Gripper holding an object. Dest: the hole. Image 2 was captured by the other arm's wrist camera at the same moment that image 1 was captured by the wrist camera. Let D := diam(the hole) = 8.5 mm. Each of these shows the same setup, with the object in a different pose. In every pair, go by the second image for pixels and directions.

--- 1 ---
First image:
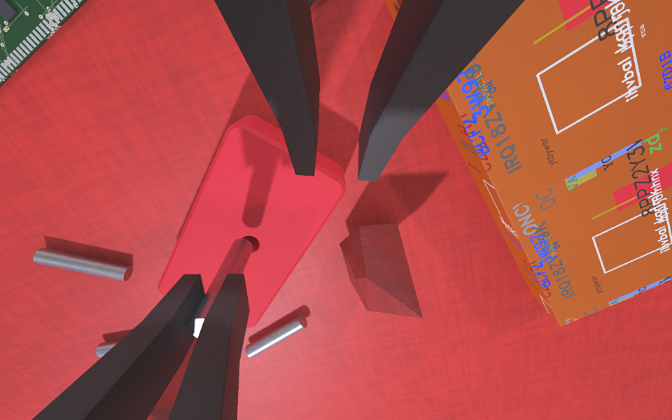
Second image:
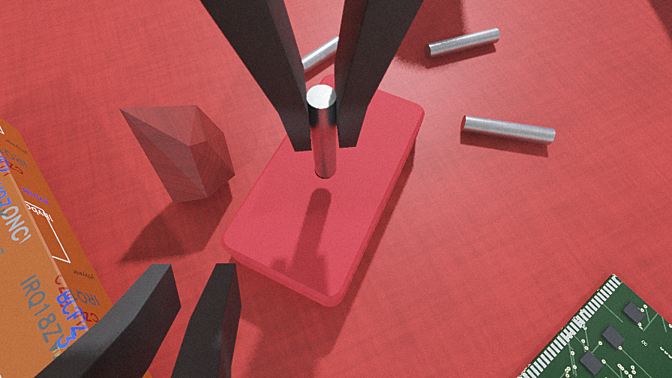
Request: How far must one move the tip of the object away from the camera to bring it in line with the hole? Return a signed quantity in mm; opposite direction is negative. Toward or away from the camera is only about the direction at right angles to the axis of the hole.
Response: 4.2
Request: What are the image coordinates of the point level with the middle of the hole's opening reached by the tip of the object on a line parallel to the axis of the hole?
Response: (326, 178)
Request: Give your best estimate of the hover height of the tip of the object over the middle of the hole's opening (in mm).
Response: 8.5 mm

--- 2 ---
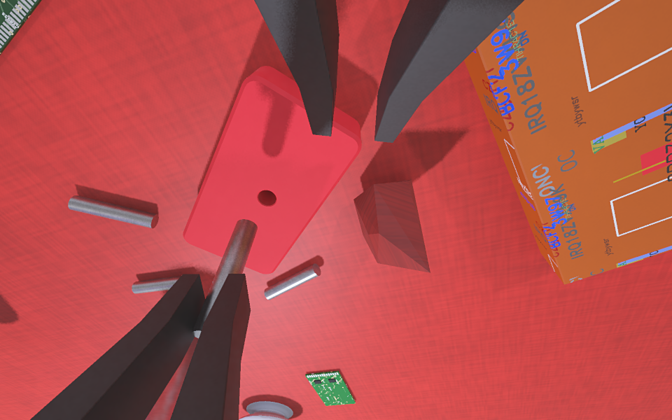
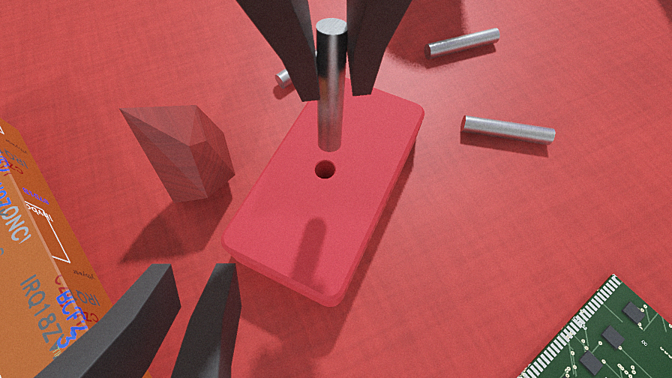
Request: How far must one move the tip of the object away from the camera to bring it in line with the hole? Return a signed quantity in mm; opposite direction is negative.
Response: 2.6
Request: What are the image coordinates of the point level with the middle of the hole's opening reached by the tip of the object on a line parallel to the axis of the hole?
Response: (330, 174)
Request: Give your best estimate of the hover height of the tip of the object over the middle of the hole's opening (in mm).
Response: 23.6 mm
